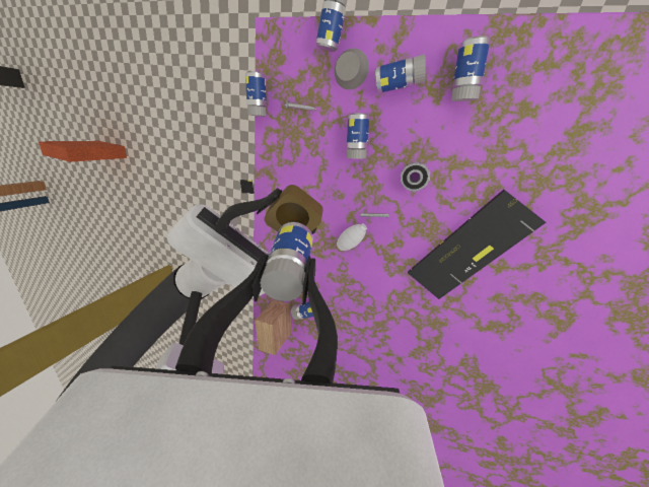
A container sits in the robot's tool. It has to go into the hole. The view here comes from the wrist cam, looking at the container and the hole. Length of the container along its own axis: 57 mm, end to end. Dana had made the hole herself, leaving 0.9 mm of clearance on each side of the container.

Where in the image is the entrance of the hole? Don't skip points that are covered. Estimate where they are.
[292, 216]
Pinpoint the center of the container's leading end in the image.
[295, 236]
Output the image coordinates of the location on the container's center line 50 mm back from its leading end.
[283, 278]
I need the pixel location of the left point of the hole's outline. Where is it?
[275, 211]
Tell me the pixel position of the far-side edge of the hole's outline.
[288, 229]
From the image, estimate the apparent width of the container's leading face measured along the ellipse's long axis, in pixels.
31 px
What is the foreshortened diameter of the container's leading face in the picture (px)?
25 px
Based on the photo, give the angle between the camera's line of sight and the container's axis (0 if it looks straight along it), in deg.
35.7°
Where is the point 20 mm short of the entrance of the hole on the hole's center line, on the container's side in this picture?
[287, 230]
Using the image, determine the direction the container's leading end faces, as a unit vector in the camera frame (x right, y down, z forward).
[0.08, -0.56, 0.82]
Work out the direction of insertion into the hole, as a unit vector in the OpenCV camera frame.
[0.11, -0.64, 0.76]
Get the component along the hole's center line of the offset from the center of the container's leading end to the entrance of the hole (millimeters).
27.1 mm
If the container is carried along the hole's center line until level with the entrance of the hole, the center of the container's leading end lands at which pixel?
[300, 217]
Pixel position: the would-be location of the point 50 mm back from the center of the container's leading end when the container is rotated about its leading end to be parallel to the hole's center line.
[282, 283]
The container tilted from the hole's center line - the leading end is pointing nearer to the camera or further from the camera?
Further
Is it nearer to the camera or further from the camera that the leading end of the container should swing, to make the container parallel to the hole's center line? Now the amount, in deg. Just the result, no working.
Nearer, 5.7°
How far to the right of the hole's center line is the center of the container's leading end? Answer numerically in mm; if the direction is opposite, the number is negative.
7.5
